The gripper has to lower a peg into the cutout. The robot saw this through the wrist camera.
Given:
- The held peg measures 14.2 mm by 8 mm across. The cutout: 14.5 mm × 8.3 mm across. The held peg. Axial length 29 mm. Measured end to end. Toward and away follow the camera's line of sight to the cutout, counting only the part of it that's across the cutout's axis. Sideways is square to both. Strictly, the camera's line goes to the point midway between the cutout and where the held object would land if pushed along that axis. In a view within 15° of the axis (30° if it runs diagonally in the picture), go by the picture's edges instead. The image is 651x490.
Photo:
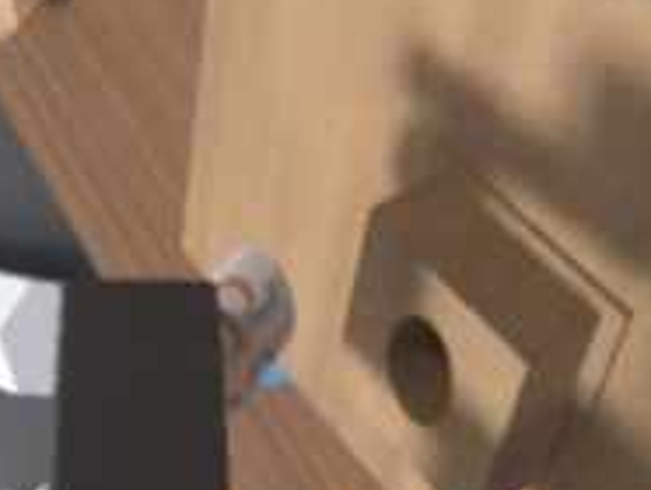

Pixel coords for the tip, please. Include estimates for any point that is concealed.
[257, 299]
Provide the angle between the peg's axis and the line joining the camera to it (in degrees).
58
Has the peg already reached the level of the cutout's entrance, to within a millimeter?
No
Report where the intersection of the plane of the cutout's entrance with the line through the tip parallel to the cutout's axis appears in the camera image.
[356, 244]
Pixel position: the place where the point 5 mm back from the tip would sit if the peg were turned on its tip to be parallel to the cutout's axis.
[214, 323]
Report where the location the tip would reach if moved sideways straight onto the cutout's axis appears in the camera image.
[320, 433]
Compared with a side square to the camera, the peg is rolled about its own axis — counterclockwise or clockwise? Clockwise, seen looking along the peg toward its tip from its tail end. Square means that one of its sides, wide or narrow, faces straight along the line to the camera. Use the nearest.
Counterclockwise
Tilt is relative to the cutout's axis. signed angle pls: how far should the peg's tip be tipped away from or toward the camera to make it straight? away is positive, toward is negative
-7°
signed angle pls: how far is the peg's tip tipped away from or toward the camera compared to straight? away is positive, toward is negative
+7°
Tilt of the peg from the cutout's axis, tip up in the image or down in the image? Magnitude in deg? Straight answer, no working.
20 degrees up
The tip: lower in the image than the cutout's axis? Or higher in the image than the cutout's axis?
Higher
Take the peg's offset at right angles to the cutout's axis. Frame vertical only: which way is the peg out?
Toward the top
